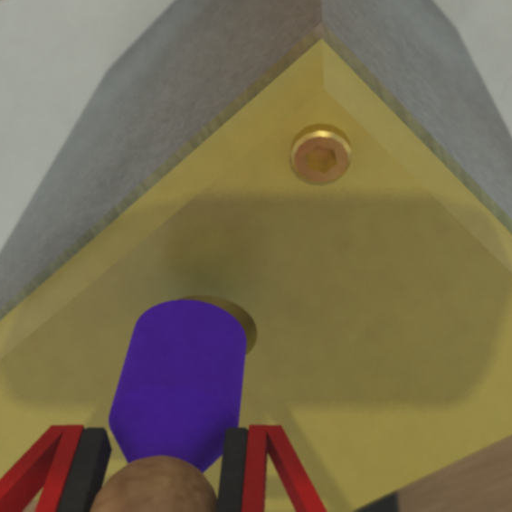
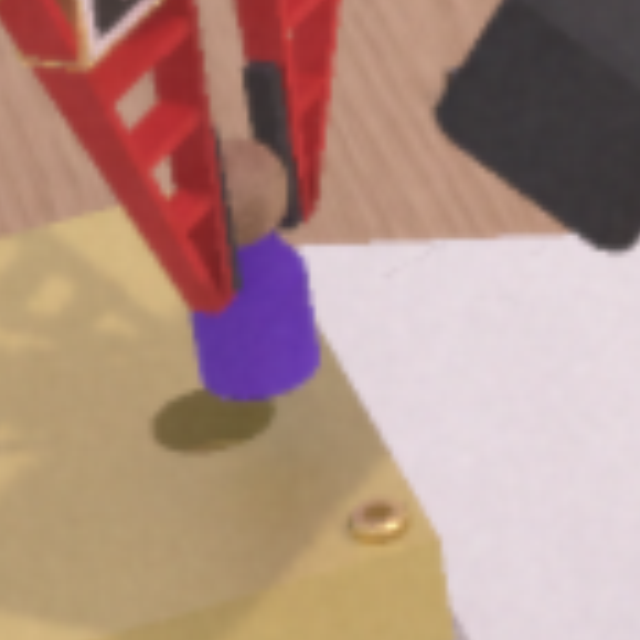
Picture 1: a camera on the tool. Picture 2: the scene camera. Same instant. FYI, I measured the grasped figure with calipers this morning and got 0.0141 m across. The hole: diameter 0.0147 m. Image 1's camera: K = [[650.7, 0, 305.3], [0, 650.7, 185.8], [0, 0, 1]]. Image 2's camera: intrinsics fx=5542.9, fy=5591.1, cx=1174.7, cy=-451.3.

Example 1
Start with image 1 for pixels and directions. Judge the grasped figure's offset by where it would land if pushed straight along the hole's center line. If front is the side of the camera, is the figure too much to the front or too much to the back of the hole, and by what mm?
Too much to the front, 7 mm.

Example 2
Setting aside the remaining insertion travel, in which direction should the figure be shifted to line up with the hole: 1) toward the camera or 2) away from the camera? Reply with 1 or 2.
2

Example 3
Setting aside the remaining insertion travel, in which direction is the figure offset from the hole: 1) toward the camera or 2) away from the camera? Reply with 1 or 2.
1

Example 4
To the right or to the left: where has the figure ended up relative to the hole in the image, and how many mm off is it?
To the left, 2 mm
